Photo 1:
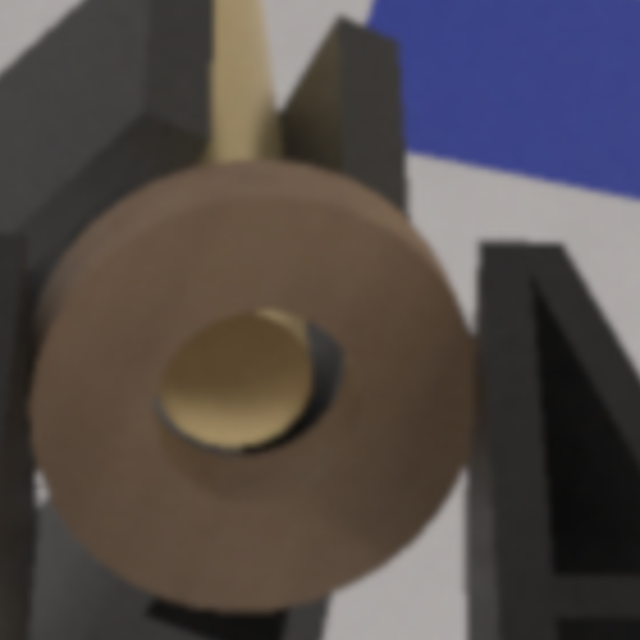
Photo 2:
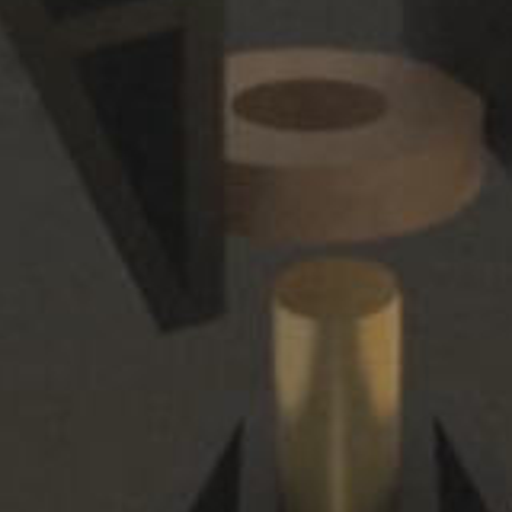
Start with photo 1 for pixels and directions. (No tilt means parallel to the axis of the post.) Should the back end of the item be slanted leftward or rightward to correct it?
It should be slanted leftward.
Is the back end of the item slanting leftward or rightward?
It slants rightward.
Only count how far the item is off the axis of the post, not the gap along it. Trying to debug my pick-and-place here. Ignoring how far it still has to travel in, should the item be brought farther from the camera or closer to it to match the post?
Farther
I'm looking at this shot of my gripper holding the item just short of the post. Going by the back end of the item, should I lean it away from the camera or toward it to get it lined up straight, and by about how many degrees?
Away from the camera, 5.3°
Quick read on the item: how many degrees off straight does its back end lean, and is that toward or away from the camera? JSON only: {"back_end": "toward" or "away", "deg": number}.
{"back_end": "toward", "deg": 5.3}
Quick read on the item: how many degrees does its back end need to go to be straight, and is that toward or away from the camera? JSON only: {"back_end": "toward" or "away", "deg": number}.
{"back_end": "away", "deg": 5.3}
